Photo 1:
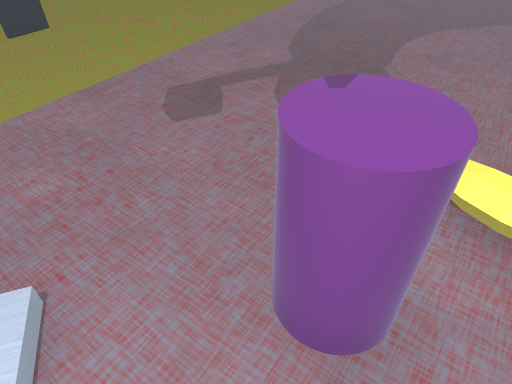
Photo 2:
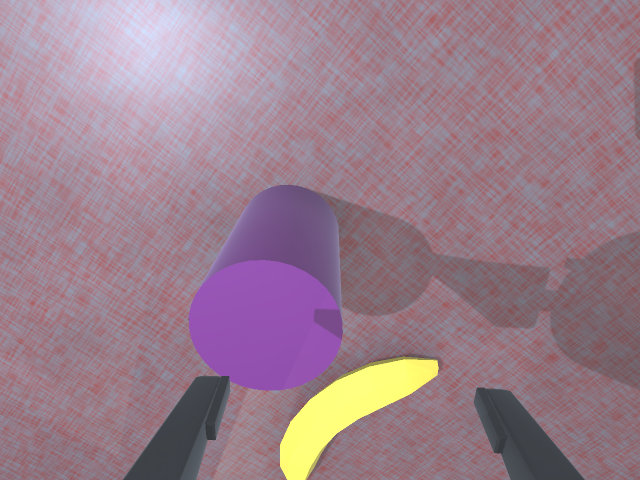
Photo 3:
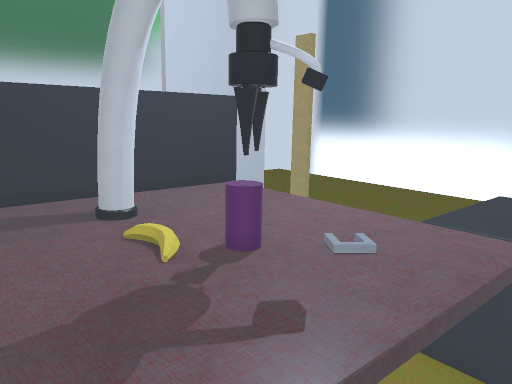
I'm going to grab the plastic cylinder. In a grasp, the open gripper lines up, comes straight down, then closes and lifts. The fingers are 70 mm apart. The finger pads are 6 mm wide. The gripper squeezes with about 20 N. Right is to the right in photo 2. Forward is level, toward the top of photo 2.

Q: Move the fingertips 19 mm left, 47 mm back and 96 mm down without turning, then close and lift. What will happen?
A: A finger hits the plastic cylinder on the way in.

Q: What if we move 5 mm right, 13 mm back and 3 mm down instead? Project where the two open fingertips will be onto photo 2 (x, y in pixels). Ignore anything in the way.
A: (252, 411) and (483, 421)

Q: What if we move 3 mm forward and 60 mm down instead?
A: (260, 278) and (431, 285)
